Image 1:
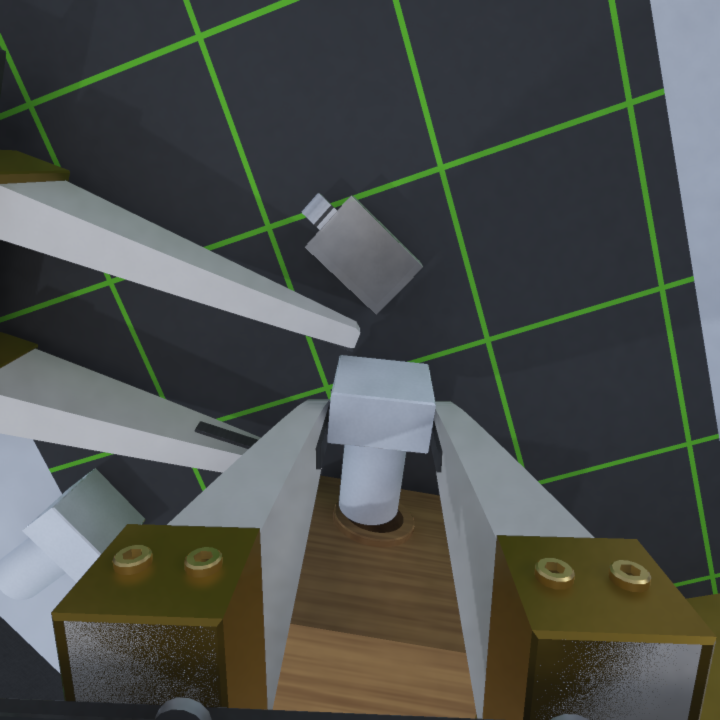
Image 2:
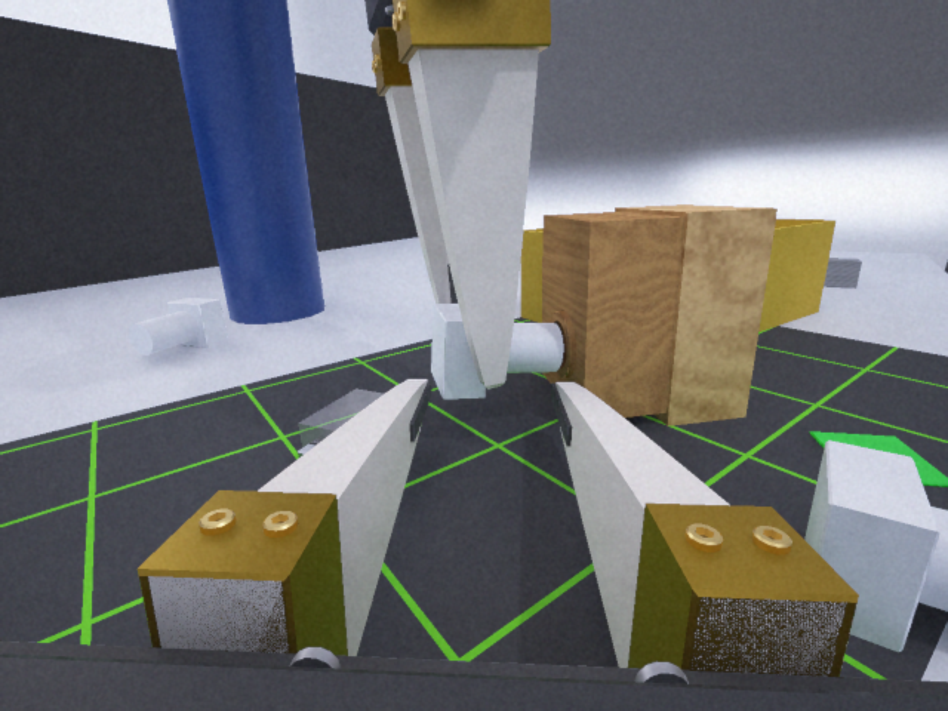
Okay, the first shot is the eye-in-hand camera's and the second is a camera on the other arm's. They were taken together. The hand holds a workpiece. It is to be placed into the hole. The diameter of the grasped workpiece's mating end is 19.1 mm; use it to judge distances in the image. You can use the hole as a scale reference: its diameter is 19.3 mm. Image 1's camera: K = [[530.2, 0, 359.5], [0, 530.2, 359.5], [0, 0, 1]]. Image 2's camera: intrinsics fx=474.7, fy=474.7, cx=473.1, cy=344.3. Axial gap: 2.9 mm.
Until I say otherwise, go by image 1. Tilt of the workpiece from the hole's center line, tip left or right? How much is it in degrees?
right, 3°
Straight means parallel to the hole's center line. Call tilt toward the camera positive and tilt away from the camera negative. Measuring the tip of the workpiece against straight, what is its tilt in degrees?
-6°
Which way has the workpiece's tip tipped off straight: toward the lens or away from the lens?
Away from the lens, by 6°.
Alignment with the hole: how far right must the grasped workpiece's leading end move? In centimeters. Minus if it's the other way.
0.25
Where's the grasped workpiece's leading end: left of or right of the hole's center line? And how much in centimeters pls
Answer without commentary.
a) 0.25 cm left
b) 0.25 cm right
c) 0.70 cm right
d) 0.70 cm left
a
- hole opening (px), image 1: (374, 514)
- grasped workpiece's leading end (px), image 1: (368, 505)
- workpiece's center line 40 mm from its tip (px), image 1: (381, 394)
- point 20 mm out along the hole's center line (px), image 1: (385, 459)
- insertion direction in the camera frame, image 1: [-0.16, 0.94, 0.28]
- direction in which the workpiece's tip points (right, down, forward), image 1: [-0.09, 0.92, 0.38]
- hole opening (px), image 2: (558, 344)
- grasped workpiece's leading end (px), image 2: (553, 347)
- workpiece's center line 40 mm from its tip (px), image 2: (452, 348)
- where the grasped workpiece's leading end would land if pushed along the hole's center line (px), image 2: (560, 346)
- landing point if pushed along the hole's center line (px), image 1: (366, 513)
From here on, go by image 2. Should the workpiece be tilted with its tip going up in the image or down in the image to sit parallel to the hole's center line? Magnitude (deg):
up, 4°
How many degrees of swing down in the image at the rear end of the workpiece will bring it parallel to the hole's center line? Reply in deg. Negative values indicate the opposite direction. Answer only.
4
